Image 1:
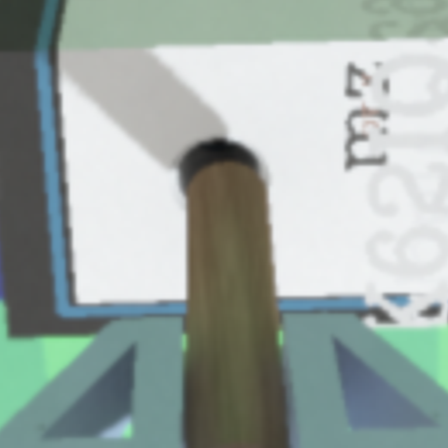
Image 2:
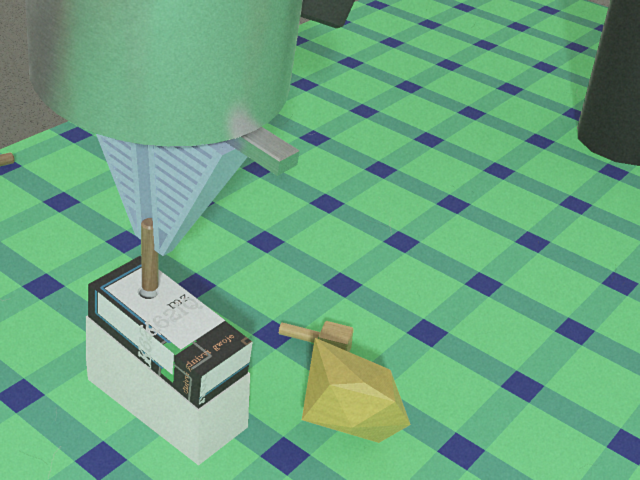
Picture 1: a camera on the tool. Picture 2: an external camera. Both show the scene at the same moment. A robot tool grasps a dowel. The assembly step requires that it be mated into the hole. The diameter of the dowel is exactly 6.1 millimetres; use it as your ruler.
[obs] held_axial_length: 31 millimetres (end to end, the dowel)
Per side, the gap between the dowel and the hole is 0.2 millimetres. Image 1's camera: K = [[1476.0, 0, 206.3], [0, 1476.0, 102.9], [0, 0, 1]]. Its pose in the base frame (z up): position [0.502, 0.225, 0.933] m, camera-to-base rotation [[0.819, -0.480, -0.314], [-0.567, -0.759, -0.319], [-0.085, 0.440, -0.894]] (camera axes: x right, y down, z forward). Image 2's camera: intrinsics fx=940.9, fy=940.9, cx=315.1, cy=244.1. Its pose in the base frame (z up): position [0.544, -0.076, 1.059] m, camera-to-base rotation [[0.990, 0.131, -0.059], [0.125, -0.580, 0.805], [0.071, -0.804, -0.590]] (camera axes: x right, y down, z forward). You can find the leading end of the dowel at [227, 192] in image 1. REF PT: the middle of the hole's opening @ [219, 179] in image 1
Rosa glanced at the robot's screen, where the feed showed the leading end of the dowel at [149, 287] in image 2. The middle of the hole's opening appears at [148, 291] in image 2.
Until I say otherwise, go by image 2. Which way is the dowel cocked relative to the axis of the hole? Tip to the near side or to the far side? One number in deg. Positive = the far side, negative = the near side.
1
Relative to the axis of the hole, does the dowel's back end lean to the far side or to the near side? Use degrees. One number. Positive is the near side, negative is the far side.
1
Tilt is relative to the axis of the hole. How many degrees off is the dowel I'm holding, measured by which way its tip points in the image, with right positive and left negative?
2°
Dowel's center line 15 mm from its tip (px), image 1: [232, 315]
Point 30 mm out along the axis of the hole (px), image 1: [231, 435]
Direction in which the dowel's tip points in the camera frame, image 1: [-0.01, -0.48, 0.88]
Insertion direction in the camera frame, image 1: [-0.02, -0.44, 0.90]
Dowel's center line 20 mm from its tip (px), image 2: [149, 246]
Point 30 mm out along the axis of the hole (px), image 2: [151, 229]
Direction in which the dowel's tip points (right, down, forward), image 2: [-0.11, 0.74, 0.66]
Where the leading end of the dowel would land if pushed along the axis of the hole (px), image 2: [149, 292]
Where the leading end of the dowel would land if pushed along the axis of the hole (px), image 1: [226, 176]
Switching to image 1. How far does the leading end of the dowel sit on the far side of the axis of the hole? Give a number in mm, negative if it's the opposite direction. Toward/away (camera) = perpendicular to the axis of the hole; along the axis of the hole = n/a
0
